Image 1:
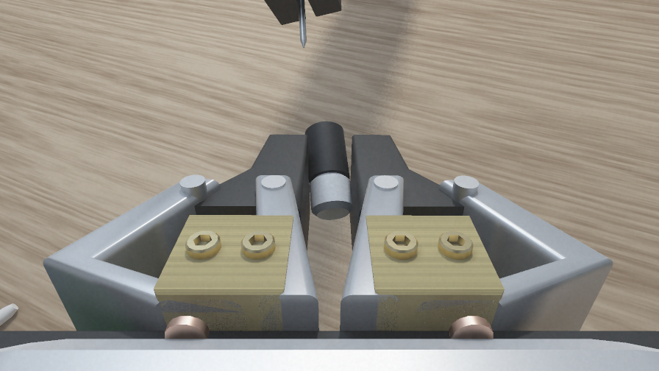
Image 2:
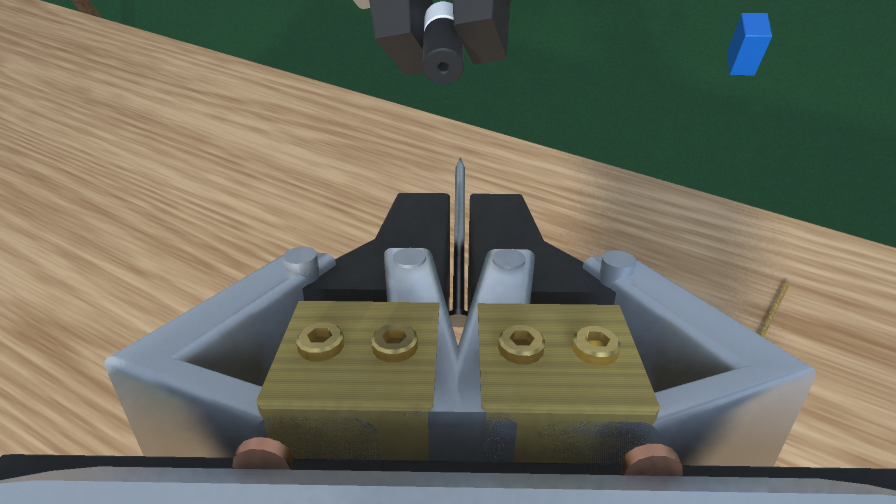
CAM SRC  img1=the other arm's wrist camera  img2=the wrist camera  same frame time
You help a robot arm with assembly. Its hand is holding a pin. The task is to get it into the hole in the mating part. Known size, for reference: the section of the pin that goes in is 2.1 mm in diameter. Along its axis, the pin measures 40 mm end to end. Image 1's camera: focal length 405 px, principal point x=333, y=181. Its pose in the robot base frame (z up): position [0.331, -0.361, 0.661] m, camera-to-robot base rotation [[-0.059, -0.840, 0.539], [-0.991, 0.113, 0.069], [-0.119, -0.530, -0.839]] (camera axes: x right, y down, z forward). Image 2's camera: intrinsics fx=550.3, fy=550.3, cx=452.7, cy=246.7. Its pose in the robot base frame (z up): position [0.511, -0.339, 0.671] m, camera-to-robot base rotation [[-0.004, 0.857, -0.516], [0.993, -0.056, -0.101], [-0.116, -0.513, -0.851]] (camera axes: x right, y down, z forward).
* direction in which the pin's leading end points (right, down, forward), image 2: [0.02, -0.80, 0.60]
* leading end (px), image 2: x=460, y=158
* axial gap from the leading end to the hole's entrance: 32.1 mm
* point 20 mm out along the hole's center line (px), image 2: x=443, y=119
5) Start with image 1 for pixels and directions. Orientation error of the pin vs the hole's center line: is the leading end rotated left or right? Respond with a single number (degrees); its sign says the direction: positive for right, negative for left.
-2
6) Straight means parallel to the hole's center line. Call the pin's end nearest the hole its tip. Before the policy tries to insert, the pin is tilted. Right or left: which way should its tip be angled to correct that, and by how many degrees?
Right, 2 degrees
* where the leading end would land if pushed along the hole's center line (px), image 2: x=458, y=71
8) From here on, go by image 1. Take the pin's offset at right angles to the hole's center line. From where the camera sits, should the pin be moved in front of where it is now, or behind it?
in front
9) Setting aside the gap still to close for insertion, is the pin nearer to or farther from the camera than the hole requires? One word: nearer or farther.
farther
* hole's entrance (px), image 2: x=443, y=67
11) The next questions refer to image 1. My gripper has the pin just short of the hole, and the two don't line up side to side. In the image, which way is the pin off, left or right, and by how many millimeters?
Left, 3.4 mm
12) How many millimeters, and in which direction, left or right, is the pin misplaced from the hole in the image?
3.4 mm, left
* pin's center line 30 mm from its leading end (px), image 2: x=458, y=273
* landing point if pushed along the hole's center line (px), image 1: x=311, y=136
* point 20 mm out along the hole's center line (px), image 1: x=317, y=73
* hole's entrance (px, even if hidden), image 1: x=324, y=131
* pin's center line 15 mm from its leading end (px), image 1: x=302, y=13
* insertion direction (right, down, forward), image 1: [0.10, 0.90, -0.43]
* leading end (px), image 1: x=303, y=47
